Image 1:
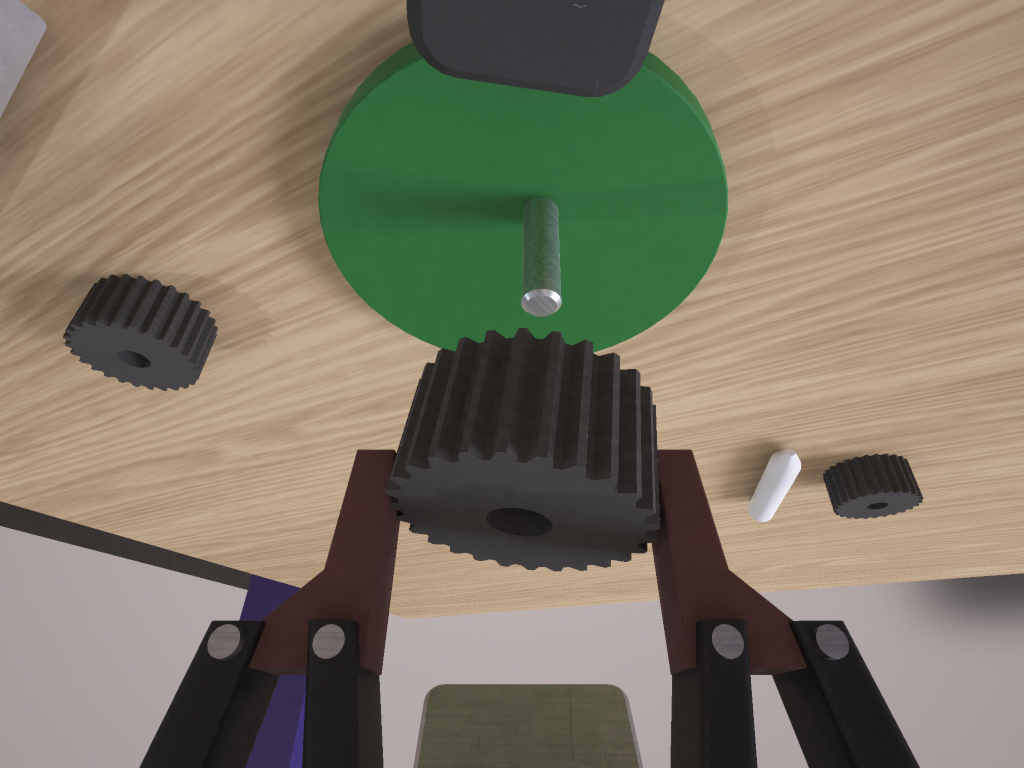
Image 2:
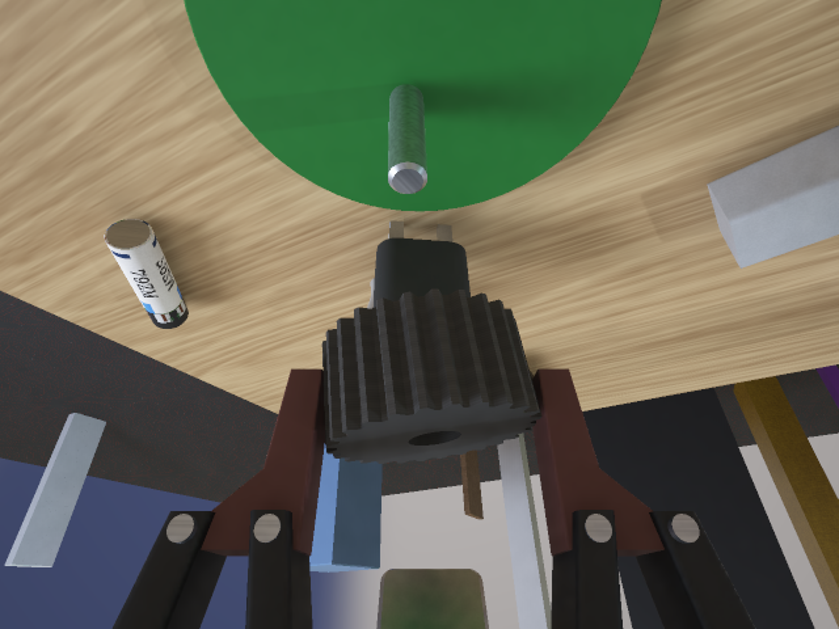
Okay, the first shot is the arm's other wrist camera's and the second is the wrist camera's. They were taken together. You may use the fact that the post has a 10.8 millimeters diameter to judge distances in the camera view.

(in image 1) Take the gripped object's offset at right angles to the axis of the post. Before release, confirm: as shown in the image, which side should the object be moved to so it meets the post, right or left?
Right
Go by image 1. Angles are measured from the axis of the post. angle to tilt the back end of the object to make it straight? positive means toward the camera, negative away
-5°
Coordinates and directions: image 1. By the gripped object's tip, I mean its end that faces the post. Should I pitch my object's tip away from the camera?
No.
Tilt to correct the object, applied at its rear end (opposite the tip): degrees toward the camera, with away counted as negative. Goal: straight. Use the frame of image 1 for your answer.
-5°
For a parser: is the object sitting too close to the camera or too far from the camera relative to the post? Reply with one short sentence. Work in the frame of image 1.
It is too close to the camera.
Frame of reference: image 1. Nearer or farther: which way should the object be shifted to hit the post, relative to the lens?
Farther
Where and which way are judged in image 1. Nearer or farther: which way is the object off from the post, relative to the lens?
Nearer
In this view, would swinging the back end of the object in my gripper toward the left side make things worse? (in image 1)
Yes
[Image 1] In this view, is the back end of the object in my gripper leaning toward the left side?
Yes
